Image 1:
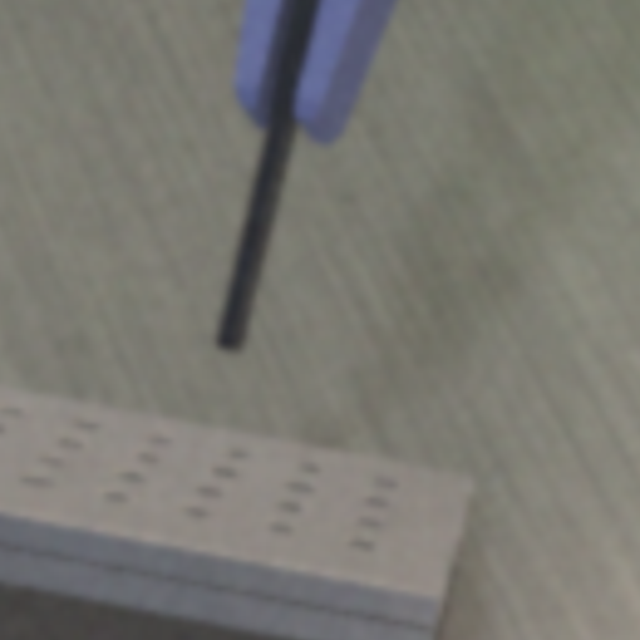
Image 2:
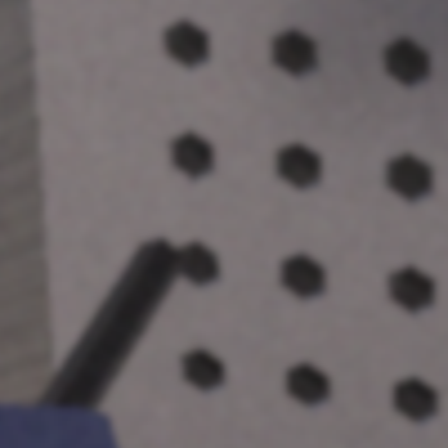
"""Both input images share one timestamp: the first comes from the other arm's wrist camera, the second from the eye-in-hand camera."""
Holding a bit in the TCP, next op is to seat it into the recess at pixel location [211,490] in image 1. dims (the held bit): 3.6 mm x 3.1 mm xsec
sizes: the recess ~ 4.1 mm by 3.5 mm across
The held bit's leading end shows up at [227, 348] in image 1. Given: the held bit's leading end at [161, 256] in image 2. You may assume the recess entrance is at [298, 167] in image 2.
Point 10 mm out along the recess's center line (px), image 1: [223, 407]
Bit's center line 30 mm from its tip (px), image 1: [292, 80]
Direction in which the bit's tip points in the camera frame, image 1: [-0.25, 0.86, 0.44]
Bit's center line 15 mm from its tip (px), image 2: [91, 367]
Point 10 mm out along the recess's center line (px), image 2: [261, 218]
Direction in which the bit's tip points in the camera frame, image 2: [0.38, -0.33, 0.87]
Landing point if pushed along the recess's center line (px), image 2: [235, 161]
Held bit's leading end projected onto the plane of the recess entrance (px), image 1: [204, 502]
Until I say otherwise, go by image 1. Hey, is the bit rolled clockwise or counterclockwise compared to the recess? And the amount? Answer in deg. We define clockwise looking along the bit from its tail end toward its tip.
Clockwise, 9.3°
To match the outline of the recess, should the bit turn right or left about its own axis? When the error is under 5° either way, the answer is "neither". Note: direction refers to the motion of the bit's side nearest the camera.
Right
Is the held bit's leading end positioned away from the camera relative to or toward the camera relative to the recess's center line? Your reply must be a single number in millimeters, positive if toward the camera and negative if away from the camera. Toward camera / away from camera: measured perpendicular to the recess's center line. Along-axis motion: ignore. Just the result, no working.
+5.1
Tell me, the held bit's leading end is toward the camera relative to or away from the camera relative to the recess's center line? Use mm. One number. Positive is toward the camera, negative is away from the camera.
+5.1
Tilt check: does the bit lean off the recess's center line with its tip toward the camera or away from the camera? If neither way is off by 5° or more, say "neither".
neither
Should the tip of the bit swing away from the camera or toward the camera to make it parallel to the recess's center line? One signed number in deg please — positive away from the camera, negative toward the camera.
-0.6
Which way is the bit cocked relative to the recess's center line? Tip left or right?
Left
